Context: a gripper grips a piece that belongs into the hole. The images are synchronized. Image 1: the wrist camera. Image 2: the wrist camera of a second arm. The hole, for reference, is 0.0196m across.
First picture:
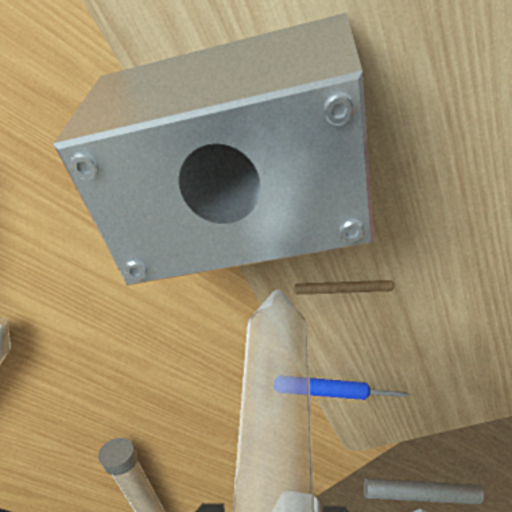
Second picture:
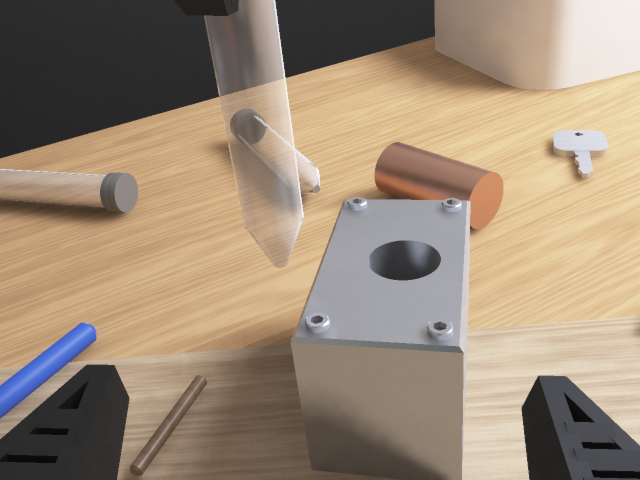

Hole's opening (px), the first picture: (219, 186)
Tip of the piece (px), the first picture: (278, 295)
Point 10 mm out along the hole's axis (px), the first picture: (215, 207)
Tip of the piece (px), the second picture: (280, 263)
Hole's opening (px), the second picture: (404, 259)
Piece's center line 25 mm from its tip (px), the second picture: (267, 181)
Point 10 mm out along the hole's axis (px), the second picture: (402, 227)
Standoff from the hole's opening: 2.4 mm
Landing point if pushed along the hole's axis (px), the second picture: (281, 271)
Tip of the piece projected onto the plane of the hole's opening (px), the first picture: (278, 290)
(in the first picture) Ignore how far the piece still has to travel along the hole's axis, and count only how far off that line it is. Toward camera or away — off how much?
28.4 mm away from the camera.
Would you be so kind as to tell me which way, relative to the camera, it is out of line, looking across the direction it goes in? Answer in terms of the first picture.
Away from the camera
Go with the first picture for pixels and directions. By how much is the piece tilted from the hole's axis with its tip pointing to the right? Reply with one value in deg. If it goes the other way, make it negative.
0
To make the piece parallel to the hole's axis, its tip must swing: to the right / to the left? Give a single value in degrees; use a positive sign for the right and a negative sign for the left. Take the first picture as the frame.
0
